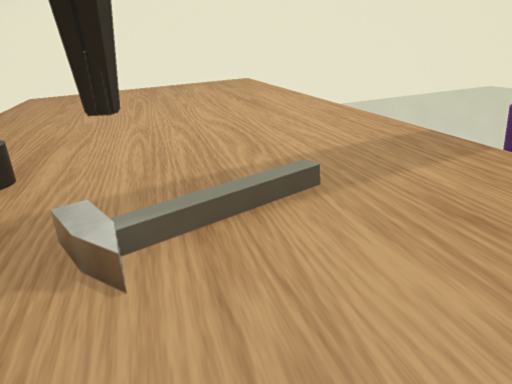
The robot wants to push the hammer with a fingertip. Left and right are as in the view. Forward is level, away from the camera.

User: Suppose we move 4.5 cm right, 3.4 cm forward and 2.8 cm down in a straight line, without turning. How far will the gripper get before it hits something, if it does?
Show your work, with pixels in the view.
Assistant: Path of the gripper's tip: (103, 114) to (211, 146)
Height above the table: 7.1 cm to 4.3 cm
Nothing is in the way.
Answer: All the way
